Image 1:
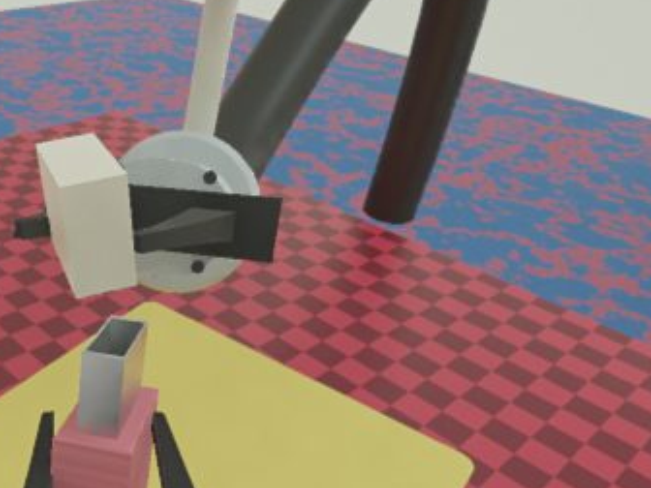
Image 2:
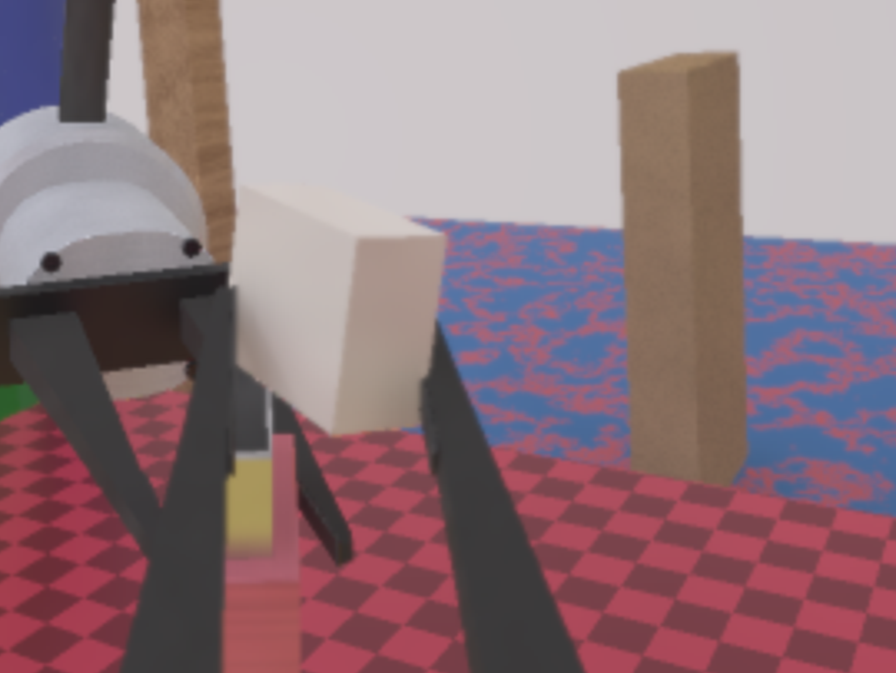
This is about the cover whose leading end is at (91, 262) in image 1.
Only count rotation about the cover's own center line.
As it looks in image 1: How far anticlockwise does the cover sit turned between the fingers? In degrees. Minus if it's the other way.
+28
